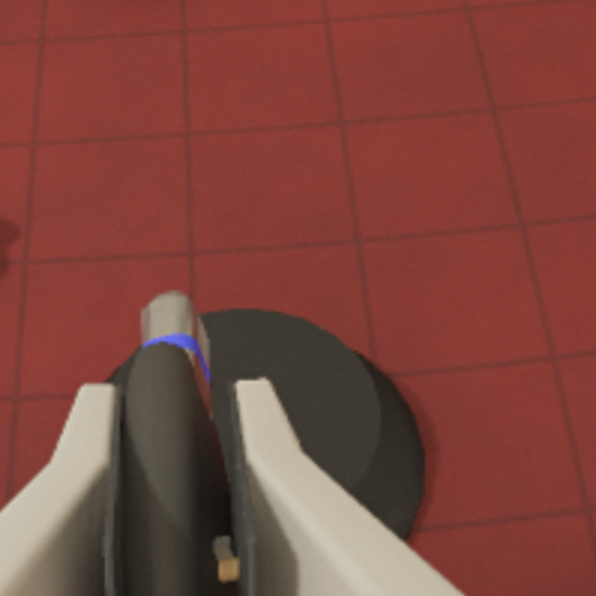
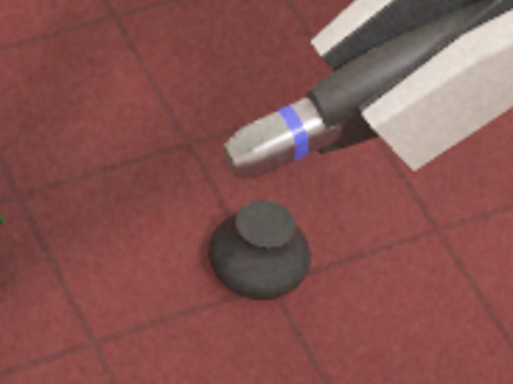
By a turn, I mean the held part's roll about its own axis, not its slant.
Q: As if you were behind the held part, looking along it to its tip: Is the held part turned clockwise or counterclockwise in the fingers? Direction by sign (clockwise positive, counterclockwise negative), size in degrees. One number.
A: -15

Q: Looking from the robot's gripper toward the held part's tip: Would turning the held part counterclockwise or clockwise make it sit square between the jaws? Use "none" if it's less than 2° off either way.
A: Clockwise

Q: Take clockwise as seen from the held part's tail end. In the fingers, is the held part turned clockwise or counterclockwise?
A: Counterclockwise

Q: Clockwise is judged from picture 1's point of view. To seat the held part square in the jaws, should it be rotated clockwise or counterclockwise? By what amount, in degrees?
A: 15° clockwise
